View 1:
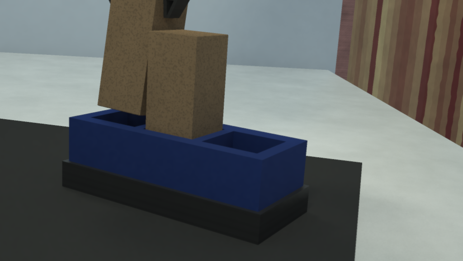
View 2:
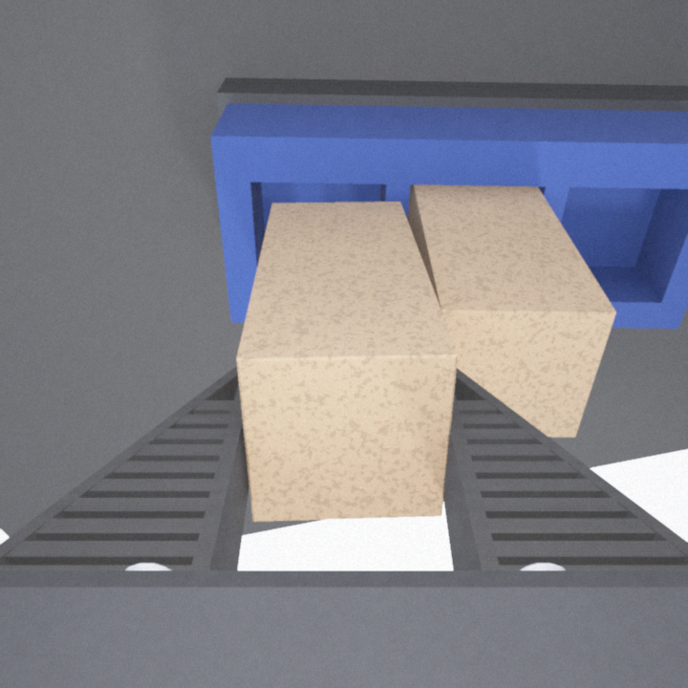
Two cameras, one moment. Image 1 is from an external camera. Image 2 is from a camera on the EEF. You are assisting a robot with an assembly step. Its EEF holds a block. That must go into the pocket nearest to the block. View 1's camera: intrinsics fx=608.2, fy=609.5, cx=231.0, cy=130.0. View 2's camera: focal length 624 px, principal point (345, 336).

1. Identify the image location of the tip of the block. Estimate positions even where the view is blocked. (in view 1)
(135, 110)
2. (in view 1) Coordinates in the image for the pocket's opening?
(130, 117)
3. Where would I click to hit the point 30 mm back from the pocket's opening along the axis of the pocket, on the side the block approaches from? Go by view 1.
(132, 66)
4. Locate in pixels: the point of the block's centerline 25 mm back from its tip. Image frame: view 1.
(141, 66)
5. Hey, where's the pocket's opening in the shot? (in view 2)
(319, 243)
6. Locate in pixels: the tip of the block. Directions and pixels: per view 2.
(337, 261)
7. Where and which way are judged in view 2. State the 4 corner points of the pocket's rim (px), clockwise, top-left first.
(250, 182), (386, 184), (379, 298), (259, 297)
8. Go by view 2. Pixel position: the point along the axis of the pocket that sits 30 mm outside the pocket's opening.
(314, 310)
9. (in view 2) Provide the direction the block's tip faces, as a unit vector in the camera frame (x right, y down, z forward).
[-0.03, -0.48, 0.87]
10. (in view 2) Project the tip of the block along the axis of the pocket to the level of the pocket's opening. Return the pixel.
(337, 250)
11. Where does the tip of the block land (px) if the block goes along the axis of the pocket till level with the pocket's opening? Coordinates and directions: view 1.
(135, 119)
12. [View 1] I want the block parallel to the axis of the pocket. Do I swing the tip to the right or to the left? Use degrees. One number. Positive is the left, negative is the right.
-6
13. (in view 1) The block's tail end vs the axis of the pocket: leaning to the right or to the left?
right
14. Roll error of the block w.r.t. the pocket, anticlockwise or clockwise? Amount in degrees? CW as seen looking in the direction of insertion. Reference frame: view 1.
anticlockwise, 1°
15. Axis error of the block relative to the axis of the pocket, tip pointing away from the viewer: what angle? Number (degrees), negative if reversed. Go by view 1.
-4
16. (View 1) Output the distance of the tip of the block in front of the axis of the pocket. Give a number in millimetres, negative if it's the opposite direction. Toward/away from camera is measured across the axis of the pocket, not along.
4.4
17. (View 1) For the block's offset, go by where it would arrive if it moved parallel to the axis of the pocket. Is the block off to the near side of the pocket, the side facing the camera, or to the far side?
near
